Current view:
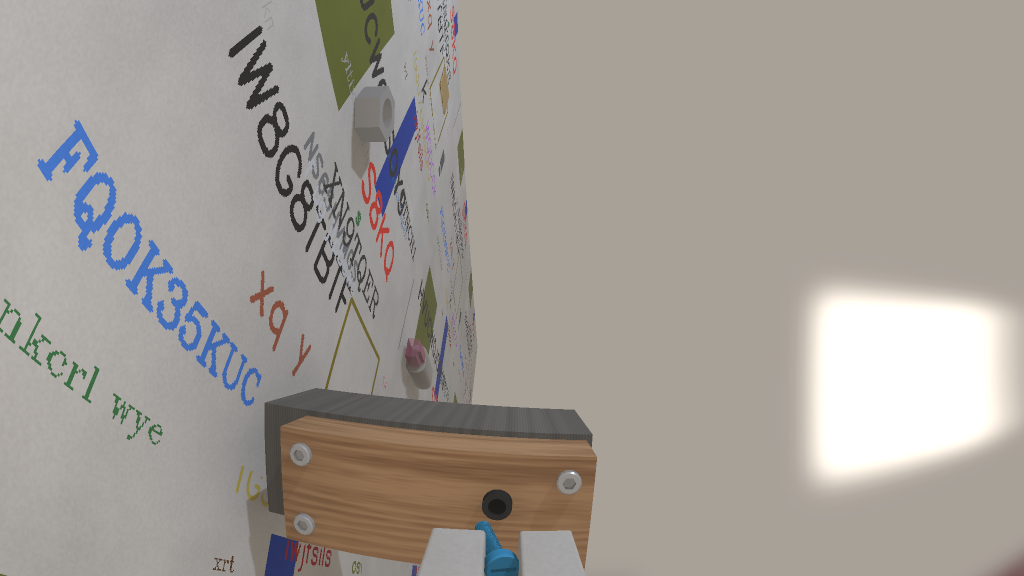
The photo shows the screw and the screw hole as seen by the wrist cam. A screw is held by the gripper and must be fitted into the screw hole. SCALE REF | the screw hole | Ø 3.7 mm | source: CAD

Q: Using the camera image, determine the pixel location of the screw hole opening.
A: (496, 507)
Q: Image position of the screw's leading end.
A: (482, 527)
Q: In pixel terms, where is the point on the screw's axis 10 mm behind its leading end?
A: (494, 552)
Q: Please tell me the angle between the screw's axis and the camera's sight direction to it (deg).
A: 29°
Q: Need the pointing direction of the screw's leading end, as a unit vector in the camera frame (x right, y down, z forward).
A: [-0.26, 0.07, 0.96]
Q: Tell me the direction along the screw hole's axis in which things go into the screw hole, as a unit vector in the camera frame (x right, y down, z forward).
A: [0.01, 0.09, 1.00]
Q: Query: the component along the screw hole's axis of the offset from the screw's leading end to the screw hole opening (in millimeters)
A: 9.2 mm
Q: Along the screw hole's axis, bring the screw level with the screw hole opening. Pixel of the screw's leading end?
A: (485, 508)
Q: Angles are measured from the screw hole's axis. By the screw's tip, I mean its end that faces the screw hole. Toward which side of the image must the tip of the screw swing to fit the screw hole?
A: Right
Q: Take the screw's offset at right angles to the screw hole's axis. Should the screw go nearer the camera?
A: Yes
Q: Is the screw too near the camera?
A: No
